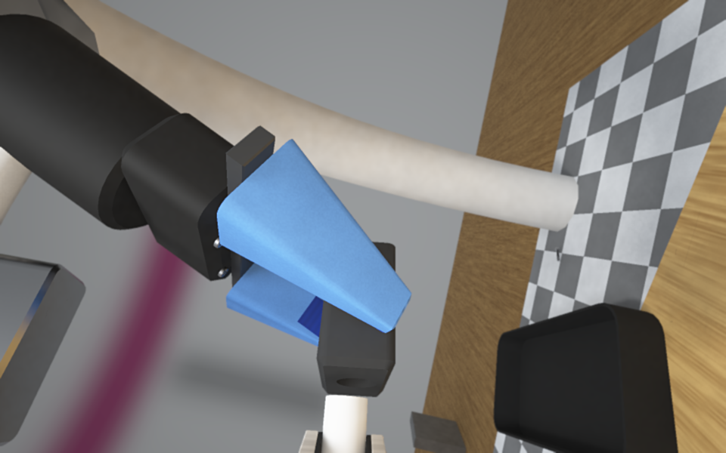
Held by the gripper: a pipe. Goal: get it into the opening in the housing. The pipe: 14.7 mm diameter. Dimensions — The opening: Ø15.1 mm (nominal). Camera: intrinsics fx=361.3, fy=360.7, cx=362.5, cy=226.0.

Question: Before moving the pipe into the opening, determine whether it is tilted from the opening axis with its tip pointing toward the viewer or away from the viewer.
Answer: toward
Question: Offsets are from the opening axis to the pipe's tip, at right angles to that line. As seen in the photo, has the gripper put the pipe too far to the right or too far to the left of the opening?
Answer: It has put it too far to the left.
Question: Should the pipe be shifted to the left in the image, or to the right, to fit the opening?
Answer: It should be shifted to the right.
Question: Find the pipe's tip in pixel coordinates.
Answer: [346, 397]
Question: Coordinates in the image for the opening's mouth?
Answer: [356, 383]
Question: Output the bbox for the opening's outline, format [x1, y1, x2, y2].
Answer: [336, 378, 377, 387]
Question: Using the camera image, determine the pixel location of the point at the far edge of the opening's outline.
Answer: [356, 387]
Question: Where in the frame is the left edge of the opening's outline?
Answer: [336, 381]
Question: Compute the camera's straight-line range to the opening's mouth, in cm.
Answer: 14.6 cm
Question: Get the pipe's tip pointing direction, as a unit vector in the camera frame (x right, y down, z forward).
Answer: [0.05, -0.87, 0.48]
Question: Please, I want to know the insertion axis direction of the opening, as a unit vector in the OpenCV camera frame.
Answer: [0.05, -0.81, 0.58]
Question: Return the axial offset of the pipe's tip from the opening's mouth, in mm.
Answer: 6
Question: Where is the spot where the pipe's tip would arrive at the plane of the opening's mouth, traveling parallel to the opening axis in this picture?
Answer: [348, 380]
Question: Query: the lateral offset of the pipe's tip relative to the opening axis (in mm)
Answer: 4
